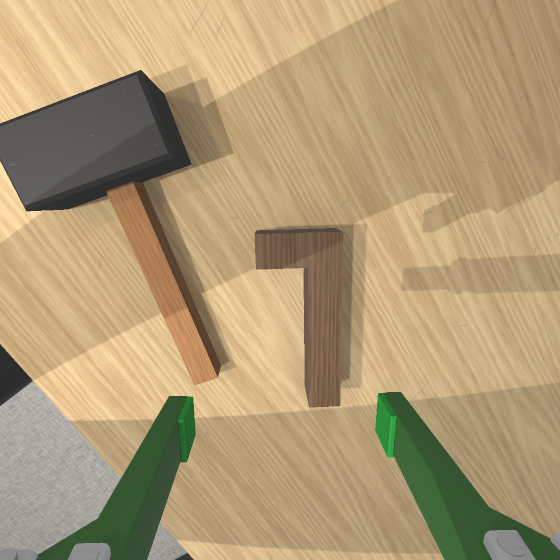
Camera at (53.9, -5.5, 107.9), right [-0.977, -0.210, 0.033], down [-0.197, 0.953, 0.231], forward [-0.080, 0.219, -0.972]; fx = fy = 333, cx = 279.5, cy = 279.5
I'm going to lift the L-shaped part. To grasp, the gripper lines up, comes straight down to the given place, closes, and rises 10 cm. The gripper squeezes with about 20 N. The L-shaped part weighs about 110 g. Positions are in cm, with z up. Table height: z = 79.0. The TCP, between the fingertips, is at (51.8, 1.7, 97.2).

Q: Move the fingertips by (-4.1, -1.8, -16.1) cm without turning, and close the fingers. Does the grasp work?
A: Yes
